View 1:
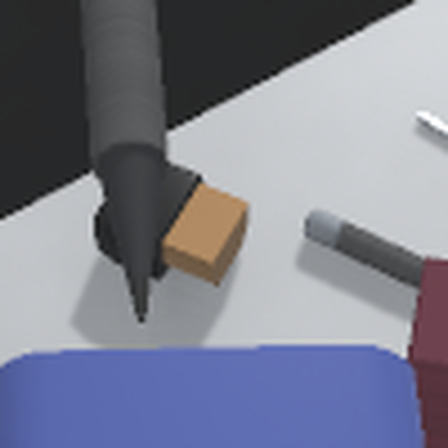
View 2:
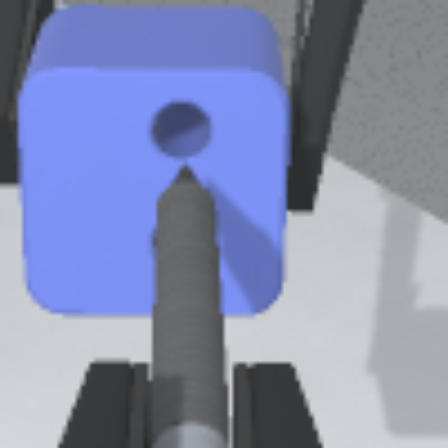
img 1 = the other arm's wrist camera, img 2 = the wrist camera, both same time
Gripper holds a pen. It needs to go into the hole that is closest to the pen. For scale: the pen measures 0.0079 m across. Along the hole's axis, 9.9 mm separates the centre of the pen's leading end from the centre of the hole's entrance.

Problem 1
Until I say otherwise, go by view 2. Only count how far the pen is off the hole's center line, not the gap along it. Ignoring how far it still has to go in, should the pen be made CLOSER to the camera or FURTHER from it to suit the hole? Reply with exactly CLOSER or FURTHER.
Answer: CLOSER
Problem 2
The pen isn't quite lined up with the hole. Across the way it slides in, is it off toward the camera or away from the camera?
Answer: away
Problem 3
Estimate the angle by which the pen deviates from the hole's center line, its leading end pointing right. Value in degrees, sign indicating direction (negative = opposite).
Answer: -1
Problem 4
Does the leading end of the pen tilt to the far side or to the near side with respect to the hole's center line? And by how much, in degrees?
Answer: 1° to the far side
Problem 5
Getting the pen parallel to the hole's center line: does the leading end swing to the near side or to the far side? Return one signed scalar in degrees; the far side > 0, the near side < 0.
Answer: -1
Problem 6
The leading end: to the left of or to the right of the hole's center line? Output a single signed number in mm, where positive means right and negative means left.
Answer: 0.7
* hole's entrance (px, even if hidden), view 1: (154, 397)
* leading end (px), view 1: (141, 320)
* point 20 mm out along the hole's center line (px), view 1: (143, 225)
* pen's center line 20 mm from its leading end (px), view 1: (129, 154)
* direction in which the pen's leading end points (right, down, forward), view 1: [0.08, 0.91, -0.41]
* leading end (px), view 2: (185, 165)
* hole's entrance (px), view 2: (181, 132)
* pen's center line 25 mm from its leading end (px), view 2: (186, 226)
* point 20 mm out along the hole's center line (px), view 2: (180, 179)
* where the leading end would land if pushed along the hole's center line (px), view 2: (185, 142)
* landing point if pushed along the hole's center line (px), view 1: (146, 407)
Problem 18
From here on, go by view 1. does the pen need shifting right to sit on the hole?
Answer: yes
